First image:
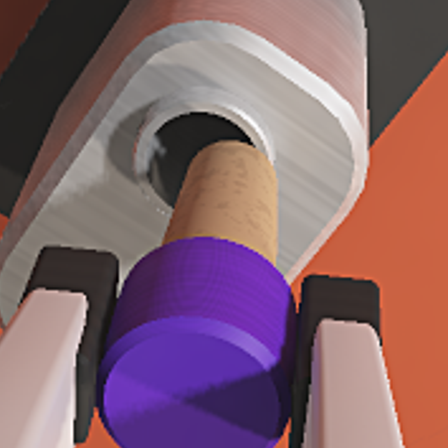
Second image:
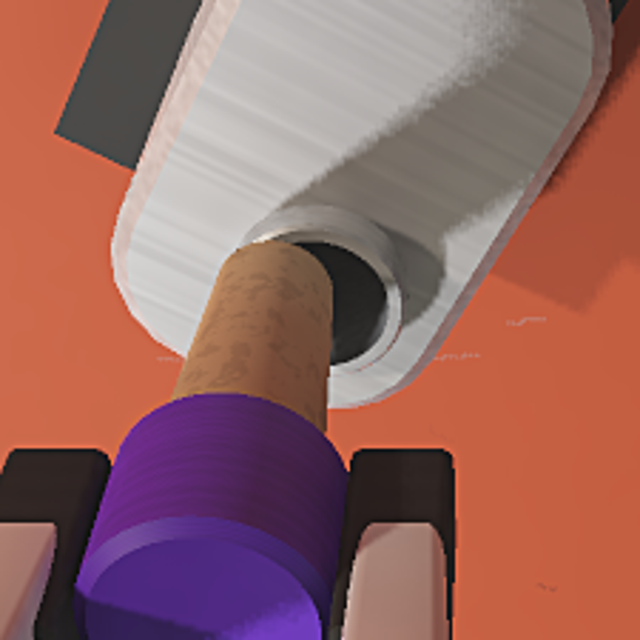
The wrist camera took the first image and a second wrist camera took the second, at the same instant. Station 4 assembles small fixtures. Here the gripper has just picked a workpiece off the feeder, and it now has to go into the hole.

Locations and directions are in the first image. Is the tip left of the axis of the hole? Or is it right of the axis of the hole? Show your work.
Tip at [232, 182], hole at [202, 165]
Gap along the axis ≈ 0.3 mm
Pushed straight in, it lands at [232, 181]
Its miss has a component of 32.1 px right
Scale that way ≈ 8.74 px/mm
Offset = 32.1 / 8.74 = 3.7 mm
=> right

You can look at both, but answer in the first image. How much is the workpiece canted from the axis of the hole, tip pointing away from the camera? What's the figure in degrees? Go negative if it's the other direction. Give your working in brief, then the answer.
Tip at [232, 182]
30 mm back along its center line: [207, 320]
If it were straight, that would be at [210, 314]
The difference has a component of 5.9 px away from the camera
At about 8.8 px/mm, that's 5.9 / 8.8 = 0.7 mm
Its back end leans asin(0.7 / 30) = 1° that way, so its tip points toward the camera
=> -1

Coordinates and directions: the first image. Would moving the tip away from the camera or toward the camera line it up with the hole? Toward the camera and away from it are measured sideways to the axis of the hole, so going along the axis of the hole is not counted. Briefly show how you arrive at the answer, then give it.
The first image: tip at [232, 182], hole at [202, 165]
The second image: tip at [274, 292], hole at [316, 305]
Let g be the gap along the axis, d the offset away from the first image's camera, and s the offset to the right in the first image
s ≈ 3.7 mm
In the first image it looks 1.1 mm out along the axis: 0.43 g + 0.9 d - 0.02 s = 1.1
In the second image it looks -0.4 mm out along the axis: 0.54 g - 0.84 d + 0.11 s = -0.4
Solving: g = 0.3 mm, d = 1.2 mm
=> toward

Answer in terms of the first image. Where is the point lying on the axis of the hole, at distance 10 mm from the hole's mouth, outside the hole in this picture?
[194, 204]

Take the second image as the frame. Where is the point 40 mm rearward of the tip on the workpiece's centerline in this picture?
[213, 584]

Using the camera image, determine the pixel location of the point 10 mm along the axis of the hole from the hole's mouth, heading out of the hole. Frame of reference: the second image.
[305, 368]

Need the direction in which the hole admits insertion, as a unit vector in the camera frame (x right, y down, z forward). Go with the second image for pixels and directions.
[0.00, -0.62, 0.78]

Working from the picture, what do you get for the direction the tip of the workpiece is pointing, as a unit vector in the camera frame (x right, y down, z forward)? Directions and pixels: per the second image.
[-0.01, -0.60, 0.80]

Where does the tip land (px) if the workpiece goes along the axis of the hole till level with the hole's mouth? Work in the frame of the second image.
[275, 291]

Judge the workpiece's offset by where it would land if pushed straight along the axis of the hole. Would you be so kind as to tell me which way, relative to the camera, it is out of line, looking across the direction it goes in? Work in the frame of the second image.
Toward the camera

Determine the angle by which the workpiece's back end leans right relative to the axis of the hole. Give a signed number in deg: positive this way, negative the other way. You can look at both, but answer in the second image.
0
